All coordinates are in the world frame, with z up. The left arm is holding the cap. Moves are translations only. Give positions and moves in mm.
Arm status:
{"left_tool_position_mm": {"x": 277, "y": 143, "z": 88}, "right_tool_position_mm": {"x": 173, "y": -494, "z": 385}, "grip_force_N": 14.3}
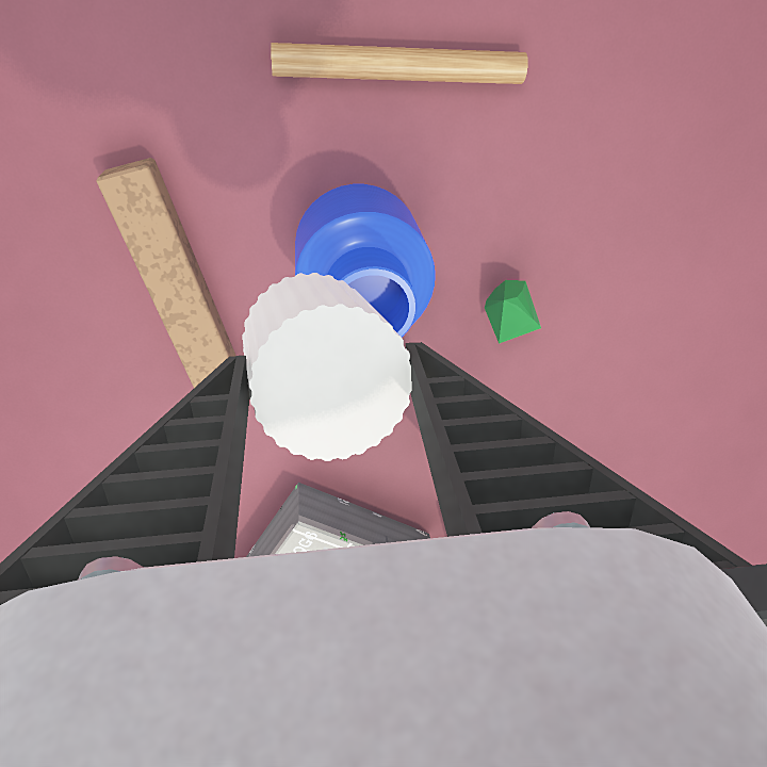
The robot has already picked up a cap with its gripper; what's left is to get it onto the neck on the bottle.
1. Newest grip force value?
14.3 N
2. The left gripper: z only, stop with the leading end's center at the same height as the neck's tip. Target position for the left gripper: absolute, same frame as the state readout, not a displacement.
{"x": 277, "y": 143, "z": 63}
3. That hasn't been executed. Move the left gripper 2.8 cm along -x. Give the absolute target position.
{"x": 249, "y": 143, "z": 88}
